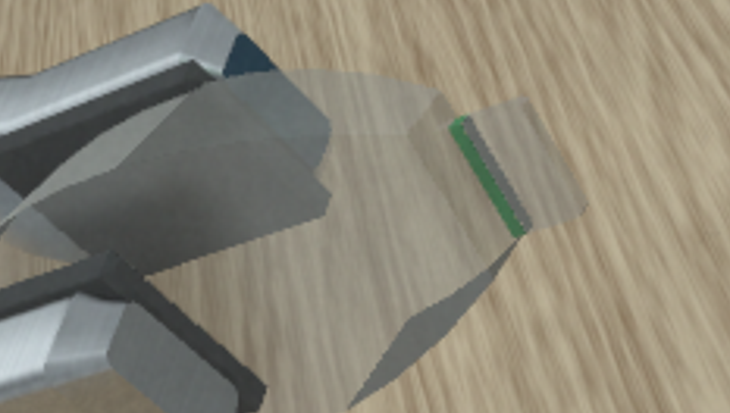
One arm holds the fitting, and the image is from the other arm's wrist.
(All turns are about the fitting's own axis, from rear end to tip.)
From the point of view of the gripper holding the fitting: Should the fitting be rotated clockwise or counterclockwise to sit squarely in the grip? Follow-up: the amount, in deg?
Clockwise, 18°
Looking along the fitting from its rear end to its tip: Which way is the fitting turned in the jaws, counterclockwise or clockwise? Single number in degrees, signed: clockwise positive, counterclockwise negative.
-18
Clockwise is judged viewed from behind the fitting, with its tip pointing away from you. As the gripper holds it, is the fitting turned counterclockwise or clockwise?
Counterclockwise
